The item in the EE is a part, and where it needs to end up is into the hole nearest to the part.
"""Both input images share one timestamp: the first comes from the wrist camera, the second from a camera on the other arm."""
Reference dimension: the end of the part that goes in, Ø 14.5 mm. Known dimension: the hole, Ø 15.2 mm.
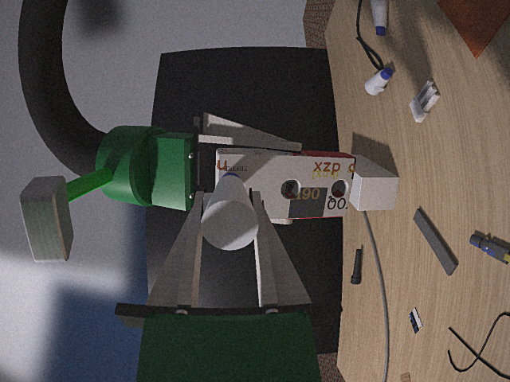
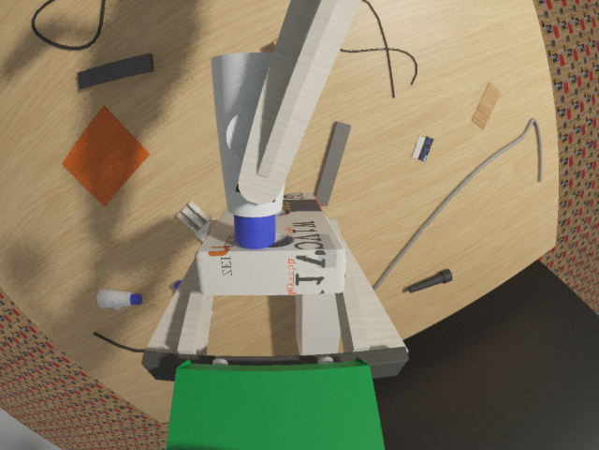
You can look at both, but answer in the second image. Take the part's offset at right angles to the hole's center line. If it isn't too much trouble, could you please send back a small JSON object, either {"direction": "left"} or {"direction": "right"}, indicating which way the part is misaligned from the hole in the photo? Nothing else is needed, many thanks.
{"direction": "left"}

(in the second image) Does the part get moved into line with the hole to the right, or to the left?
right

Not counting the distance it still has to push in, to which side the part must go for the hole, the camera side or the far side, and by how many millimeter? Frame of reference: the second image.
To the far side, 2.6 mm.

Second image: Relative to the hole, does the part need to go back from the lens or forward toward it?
Back from the lens, 2.6 mm.

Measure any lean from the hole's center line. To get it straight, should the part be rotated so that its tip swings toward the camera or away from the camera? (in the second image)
Toward the camera

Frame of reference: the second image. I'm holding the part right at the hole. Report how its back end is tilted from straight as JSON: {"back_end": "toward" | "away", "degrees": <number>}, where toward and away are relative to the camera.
{"back_end": "toward", "degrees": 7}

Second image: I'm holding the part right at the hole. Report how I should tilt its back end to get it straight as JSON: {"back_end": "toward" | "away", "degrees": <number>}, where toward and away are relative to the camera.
{"back_end": "away", "degrees": 7}
